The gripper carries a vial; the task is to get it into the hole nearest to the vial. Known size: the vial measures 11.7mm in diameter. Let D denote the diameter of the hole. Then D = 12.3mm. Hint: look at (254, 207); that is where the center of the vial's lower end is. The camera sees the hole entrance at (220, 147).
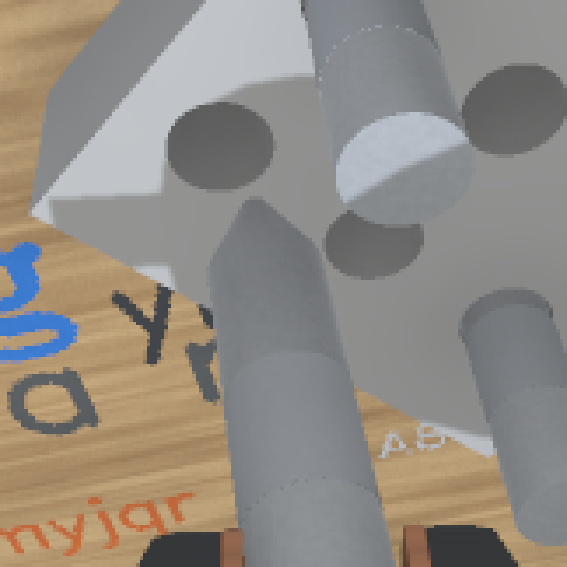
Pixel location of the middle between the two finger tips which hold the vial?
(322, 547)
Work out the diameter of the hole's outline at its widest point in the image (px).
108
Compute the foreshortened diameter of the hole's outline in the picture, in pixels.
88
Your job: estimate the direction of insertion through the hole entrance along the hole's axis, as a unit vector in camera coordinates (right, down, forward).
[-0.06, -0.64, 0.77]
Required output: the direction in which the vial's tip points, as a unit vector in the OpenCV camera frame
[-0.12, -0.63, 0.76]
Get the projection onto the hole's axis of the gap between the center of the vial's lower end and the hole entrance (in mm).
9.2
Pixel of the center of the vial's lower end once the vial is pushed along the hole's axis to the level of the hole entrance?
(249, 158)
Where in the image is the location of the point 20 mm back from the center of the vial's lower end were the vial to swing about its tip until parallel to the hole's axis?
(265, 337)
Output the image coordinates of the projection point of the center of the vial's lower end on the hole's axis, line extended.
(222, 197)
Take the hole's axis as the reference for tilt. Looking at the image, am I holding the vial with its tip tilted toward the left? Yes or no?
Yes
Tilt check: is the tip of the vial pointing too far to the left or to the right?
left
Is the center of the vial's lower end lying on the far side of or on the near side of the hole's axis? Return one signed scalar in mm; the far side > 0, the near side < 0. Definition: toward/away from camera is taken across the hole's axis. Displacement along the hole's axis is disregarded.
1.7
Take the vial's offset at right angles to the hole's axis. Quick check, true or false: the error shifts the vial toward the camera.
False
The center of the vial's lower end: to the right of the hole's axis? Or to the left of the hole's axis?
Right
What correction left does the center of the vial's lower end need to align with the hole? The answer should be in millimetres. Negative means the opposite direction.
3.3
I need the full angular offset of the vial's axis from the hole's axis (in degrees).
3.2
